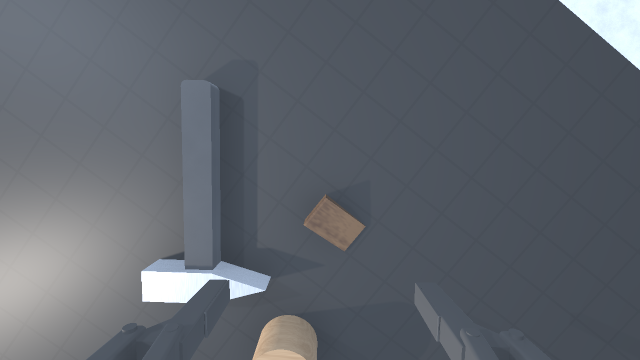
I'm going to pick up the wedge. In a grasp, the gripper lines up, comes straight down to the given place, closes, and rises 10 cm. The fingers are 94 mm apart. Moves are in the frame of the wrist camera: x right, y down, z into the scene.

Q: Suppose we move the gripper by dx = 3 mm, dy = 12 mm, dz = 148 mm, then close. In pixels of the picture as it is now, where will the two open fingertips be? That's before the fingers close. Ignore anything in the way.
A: [277, 246] and [370, 247]

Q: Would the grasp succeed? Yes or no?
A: No

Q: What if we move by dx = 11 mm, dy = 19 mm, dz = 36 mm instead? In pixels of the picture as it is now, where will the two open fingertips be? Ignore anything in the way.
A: [265, 299] and [414, 301]

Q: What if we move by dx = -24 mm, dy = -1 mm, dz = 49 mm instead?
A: [216, 261] and [355, 263]

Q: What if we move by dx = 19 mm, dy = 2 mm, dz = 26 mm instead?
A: [274, 278] and [431, 280]
